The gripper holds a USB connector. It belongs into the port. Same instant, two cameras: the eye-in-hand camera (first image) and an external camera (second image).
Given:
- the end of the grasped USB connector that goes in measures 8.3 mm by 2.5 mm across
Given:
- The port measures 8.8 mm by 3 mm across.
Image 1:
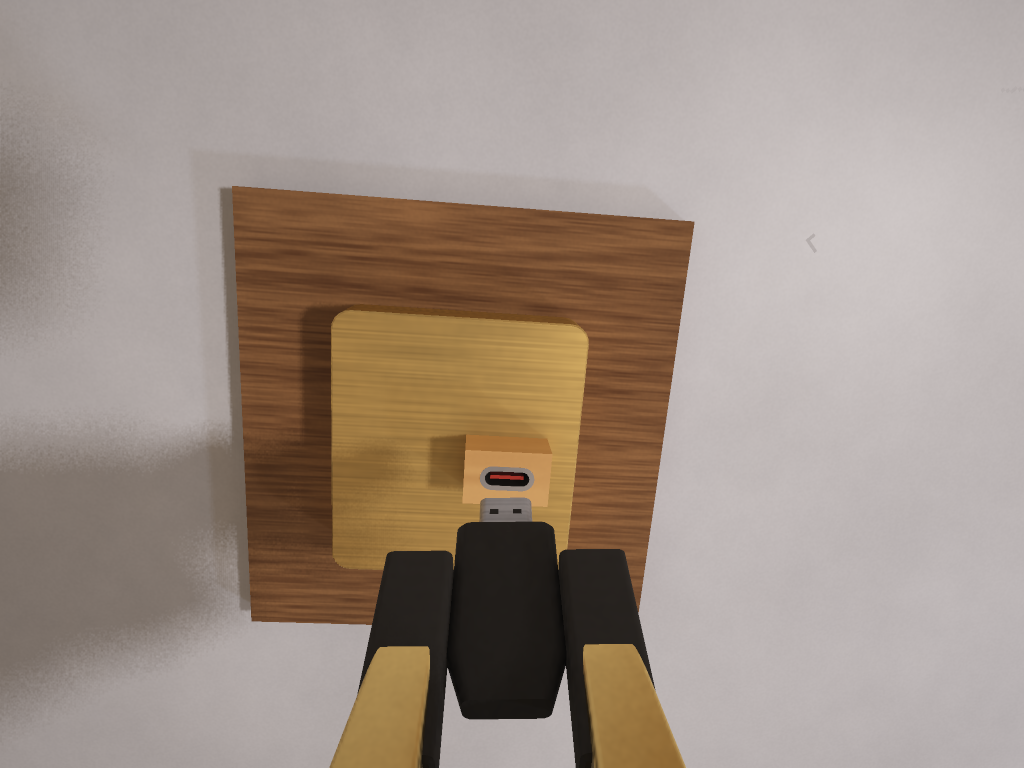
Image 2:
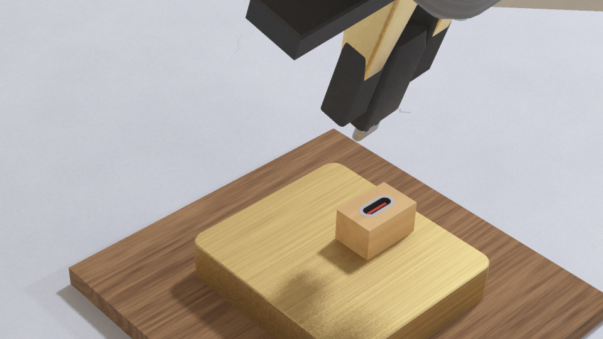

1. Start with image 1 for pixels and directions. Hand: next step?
Tilt the USB connector's rear end 3.9 degrees right and 18.0 degrees toward the camera, pivoting on its tip. Roll it 4.8 degrees clockwise, as seen from its rear end. Move the USB connector 0.7 mm right and 4.7 mm away from the camera. Then guide it straight in.
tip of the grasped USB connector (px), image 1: [505, 502]
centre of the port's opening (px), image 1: [507, 478]
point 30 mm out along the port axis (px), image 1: [516, 558]
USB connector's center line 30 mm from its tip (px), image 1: [506, 676]
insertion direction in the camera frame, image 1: [-0.05, -0.26, 0.96]
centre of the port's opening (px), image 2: [377, 206]
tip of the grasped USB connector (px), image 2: [364, 132]
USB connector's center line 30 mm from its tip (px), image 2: [401, 45]
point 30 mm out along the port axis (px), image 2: [385, 105]
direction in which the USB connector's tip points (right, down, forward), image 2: [-0.23, 0.61, 0.76]
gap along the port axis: 20.6 mm
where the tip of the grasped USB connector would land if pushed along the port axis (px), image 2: [359, 200]
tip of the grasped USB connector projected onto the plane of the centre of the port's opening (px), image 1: [501, 457]
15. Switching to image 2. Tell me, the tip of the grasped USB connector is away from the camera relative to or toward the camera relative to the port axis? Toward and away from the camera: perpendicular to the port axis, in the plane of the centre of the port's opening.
away
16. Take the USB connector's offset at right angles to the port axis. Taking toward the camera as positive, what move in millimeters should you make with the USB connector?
1.9 mm
